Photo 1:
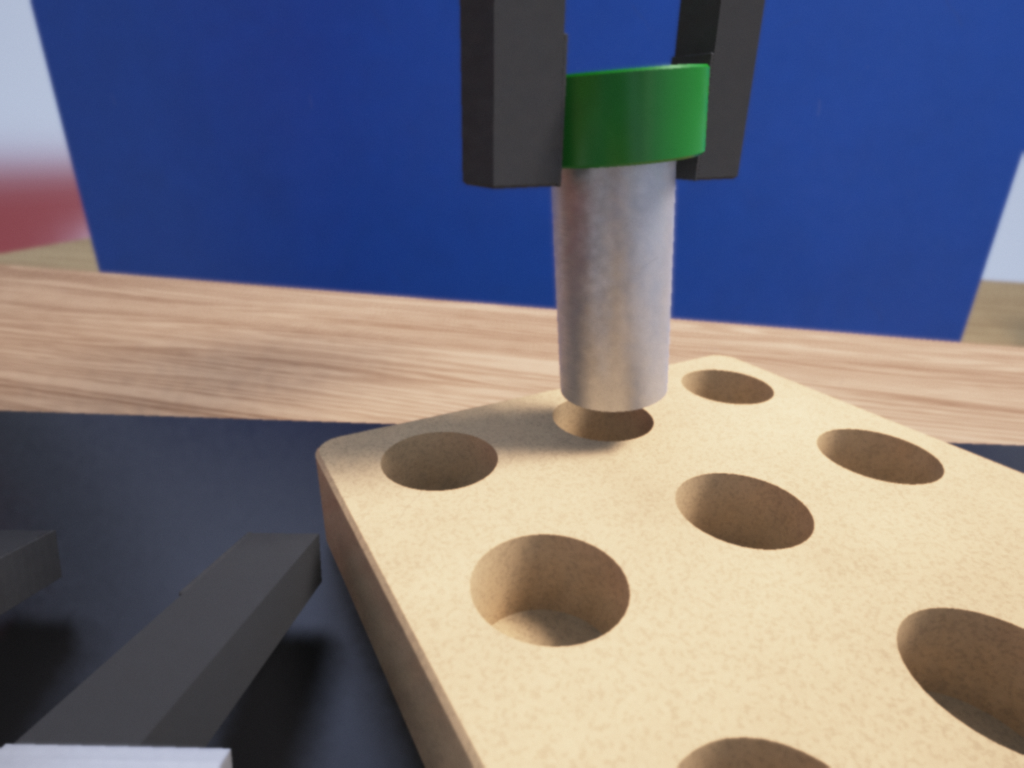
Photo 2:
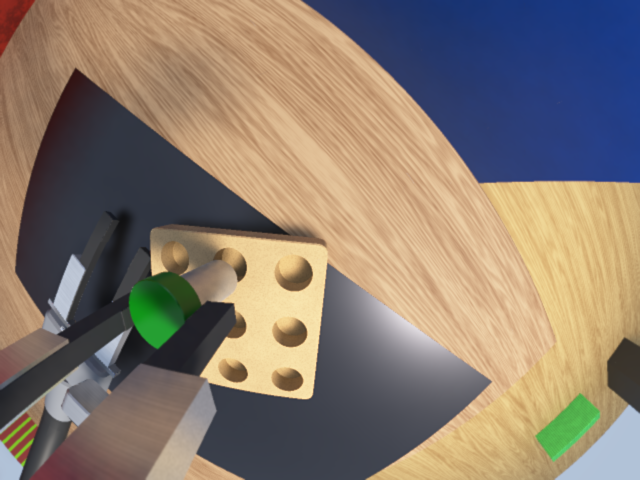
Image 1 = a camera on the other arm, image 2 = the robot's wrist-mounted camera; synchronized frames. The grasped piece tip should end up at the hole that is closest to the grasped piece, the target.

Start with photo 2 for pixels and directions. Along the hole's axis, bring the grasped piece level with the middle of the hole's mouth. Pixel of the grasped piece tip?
(226, 273)
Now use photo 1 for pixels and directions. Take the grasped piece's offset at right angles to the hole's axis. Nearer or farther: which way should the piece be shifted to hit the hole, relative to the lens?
Farther
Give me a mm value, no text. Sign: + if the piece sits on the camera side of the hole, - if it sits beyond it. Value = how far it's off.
6.1
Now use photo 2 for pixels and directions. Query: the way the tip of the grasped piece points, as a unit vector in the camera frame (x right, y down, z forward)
[0.12, -0.14, 0.98]
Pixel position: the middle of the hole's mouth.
(229, 266)
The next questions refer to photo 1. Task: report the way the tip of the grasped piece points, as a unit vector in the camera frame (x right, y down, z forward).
[0.07, 0.90, 0.43]
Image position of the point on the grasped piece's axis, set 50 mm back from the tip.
(612, 166)
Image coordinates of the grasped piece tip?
(613, 386)
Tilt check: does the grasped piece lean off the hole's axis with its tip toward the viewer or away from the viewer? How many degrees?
Away, 3 deg
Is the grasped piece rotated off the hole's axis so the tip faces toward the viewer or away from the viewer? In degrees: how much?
Away, 3 deg
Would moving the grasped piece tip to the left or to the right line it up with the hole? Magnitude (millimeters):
Left, 1.9 mm
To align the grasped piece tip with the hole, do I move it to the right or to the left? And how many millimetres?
Left, 1.9 mm
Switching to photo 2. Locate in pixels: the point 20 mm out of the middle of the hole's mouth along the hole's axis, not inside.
(218, 274)
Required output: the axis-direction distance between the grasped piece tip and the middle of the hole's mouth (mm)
11.3 mm
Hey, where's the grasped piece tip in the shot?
(220, 278)
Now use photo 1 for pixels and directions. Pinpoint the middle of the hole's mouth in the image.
(602, 417)
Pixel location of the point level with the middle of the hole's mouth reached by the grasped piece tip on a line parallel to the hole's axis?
(609, 428)
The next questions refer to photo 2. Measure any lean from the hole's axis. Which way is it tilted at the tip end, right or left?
right
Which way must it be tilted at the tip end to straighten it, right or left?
left
